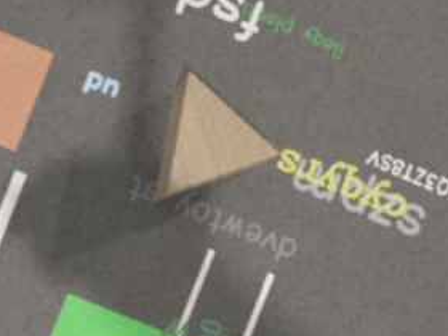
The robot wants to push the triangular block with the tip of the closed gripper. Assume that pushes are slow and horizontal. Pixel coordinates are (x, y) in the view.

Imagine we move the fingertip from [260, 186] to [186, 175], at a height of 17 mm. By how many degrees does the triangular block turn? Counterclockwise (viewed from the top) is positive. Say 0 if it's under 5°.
-20
